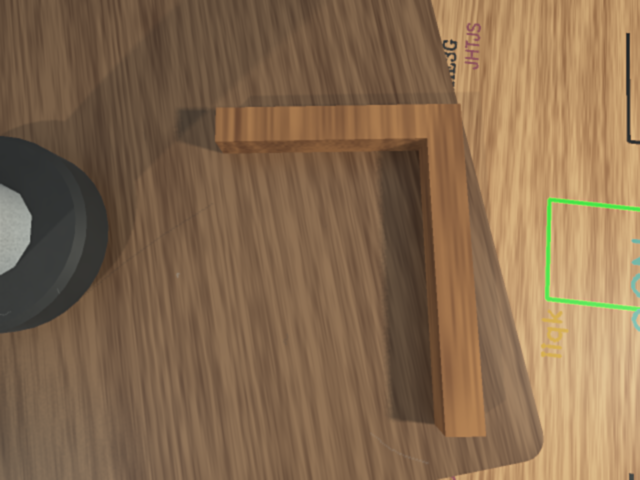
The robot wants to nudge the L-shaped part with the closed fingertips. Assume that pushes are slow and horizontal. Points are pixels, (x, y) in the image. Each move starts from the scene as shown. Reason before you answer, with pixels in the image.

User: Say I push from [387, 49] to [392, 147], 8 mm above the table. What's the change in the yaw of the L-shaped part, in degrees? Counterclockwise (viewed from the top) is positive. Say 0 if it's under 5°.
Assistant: Center of mass: [395, 206]
The line of the push goes through the center of mass.
That leaves almost no lever to turn it.
Answer: 0

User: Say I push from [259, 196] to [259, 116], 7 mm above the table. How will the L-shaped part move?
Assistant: Center of mass: [395, 206]
Looking along the push, its line passes 64 mm left of the center of mass.
Pushing on the left turns it clockwise.
Answer: It slides, and turns clockwise by about 15° (seen from above).

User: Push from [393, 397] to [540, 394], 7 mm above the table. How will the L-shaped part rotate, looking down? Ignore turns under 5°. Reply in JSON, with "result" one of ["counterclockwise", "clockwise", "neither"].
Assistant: Center of mass: [395, 206]
Looking along the push, its line passes 86 mm right of the center of mass.
Pushing on the right turns it counterclockwise.
Answer: {"result": "counterclockwise"}
